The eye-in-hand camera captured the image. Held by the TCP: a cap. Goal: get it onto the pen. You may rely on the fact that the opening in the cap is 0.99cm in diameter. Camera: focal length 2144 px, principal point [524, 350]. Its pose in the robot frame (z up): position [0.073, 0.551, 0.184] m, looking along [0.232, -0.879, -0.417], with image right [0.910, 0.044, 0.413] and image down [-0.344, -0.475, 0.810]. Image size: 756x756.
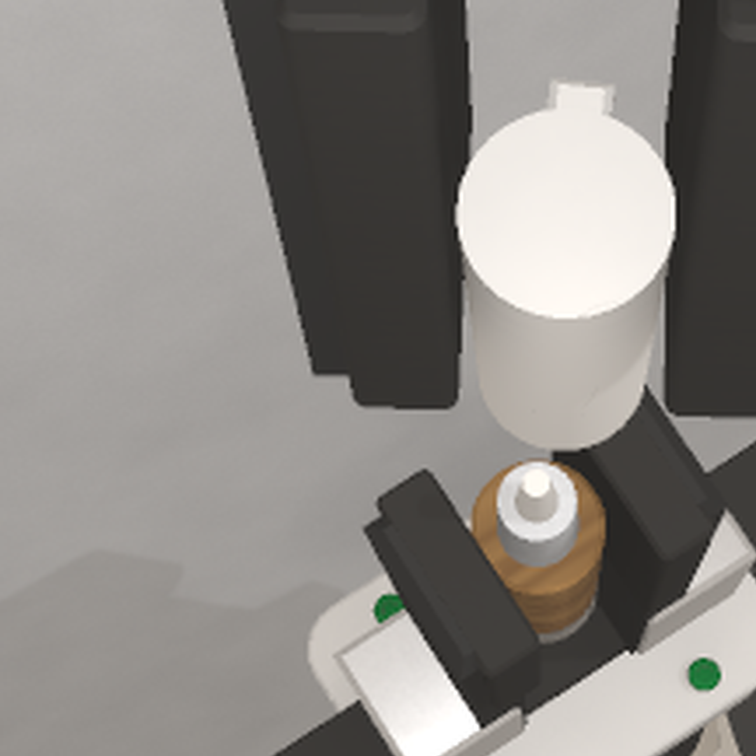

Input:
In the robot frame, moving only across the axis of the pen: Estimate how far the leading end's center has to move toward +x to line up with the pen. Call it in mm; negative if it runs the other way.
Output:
-2.0

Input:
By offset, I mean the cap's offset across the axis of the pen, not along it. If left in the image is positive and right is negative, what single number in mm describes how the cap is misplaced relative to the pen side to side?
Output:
-2.1 mm

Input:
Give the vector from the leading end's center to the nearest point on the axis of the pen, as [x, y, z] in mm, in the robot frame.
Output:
[-2.0, -0.2, -0.6]

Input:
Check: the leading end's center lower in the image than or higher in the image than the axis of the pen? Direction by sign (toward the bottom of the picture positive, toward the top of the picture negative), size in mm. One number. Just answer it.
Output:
-0.3

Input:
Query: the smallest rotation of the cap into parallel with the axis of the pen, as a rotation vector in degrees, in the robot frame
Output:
[0, 0, 0]
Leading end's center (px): [562, 368]
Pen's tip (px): [536, 483]
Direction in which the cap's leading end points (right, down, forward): [0.01, 0.24, 0.97]
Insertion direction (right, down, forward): [0.01, 0.24, 0.97]
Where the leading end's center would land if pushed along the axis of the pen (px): [559, 479]
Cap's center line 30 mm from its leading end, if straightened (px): [565, 251]
